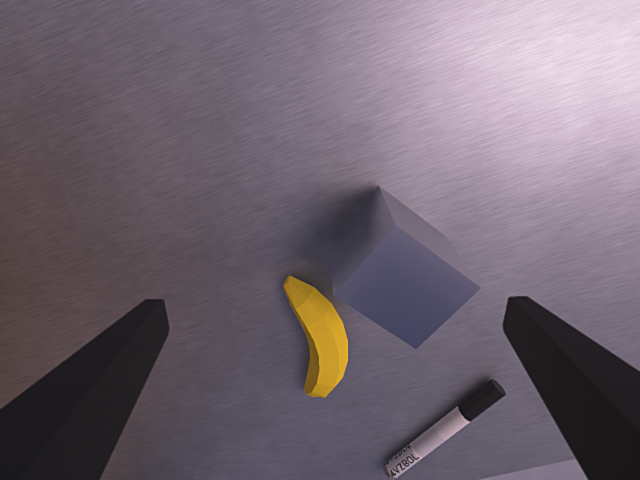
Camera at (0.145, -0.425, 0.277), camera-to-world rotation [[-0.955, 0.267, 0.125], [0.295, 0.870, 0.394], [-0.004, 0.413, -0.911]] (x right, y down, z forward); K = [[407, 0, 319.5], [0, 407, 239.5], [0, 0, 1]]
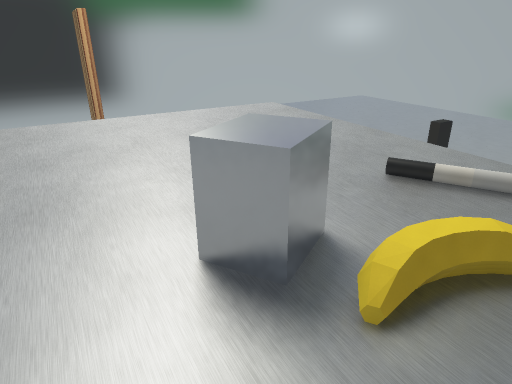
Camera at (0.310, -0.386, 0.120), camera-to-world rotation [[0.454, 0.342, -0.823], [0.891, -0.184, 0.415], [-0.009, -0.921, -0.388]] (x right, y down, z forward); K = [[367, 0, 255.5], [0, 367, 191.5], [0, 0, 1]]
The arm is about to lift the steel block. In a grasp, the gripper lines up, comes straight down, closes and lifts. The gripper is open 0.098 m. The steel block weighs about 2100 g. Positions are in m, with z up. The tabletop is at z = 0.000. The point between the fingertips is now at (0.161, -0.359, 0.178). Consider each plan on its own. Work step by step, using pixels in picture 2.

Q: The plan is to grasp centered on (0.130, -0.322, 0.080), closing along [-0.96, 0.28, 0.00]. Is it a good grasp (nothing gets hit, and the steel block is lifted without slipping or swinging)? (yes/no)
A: Open fingertips: (203, 105) and (215, 147)
Their height above the table: 0.080 m
Way in: clear.
Between the pads: nothing. They close 0.006 m short of it.
Answer: no

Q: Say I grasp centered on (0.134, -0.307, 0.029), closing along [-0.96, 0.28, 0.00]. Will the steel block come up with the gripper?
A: Open fingertips: (231, 177) and (256, 251)
Their height above the table: 0.029 m
Way in: clear.
The fingers overlap it by 0.045 m from their tips.
They meet a corner or a slope.
That's too steep for friction to hold.
Answer: No
